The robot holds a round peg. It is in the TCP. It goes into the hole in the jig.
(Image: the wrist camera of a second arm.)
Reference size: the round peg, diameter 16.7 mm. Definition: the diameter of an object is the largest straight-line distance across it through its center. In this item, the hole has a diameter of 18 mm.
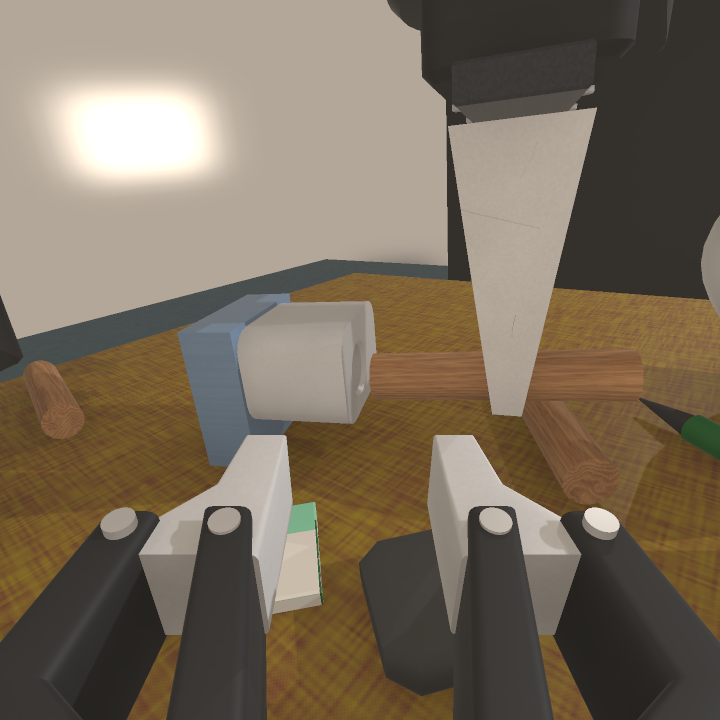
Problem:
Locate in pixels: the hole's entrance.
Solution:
(359, 367)

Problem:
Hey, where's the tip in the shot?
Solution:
(374, 376)

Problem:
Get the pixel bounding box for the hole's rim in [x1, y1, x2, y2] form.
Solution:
[353, 343, 365, 391]

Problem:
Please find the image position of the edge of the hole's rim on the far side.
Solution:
(365, 367)

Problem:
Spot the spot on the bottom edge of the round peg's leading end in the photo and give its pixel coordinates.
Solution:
(374, 399)

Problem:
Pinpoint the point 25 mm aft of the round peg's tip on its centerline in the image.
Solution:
(444, 375)

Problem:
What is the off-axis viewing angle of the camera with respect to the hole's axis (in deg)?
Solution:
75°

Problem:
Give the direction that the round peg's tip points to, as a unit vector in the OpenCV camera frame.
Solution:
[-0.96, 0.01, 0.26]

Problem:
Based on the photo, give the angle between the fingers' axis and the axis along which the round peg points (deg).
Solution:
88°

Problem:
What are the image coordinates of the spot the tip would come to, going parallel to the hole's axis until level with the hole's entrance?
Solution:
(356, 375)

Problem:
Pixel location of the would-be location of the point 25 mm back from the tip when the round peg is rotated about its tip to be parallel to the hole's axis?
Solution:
(444, 377)

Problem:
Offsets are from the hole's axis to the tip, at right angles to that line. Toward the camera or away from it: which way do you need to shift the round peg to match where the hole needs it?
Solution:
Away

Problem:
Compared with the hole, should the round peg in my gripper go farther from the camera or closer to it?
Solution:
It should go farther from the camera.

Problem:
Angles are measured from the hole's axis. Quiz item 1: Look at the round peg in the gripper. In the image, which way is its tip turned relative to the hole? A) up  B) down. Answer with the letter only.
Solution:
B
